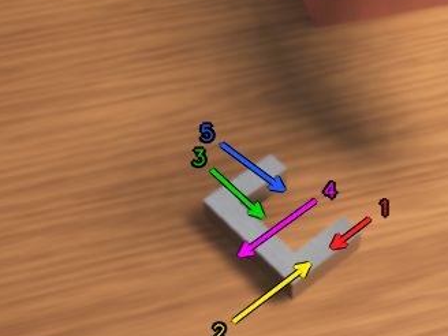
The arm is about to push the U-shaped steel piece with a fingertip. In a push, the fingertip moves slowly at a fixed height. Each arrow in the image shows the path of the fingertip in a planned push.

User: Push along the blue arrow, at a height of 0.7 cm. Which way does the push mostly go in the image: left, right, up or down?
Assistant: right

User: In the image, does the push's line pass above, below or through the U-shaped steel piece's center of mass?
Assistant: Above it

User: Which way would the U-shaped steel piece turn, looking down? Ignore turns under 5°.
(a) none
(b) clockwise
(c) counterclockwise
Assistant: b
